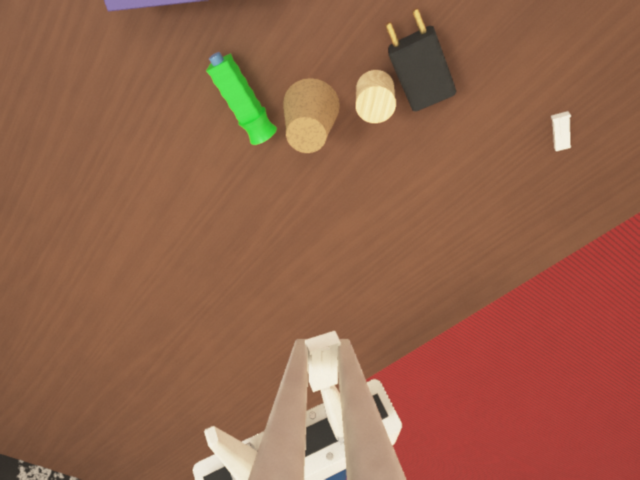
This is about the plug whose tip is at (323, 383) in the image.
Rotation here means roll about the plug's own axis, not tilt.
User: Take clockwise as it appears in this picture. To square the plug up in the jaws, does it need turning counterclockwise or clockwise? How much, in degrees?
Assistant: 20° clockwise
